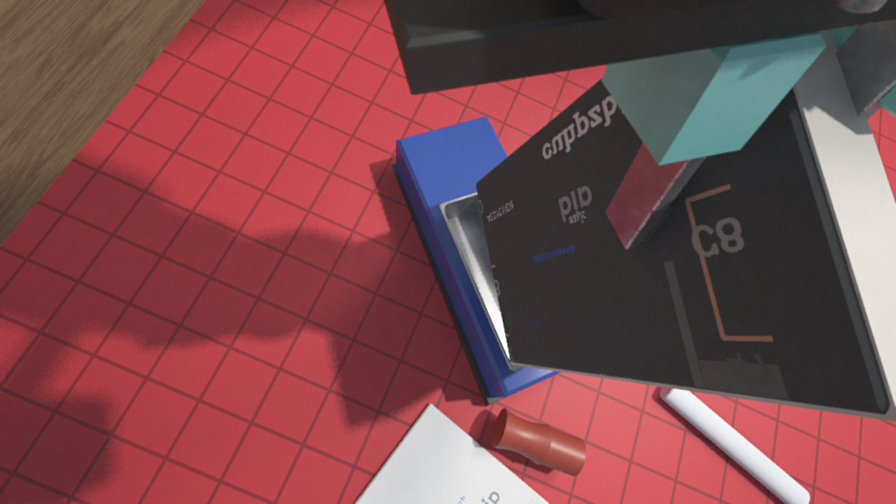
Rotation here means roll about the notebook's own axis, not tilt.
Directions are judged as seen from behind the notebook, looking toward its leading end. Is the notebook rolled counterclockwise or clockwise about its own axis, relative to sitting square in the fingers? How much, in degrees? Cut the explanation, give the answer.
Clockwise, 2.2°
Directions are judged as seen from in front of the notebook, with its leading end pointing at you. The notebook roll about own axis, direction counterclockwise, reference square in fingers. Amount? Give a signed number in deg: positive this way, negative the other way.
2.2
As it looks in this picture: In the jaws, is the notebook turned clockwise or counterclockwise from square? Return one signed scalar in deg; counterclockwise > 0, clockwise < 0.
-2.2
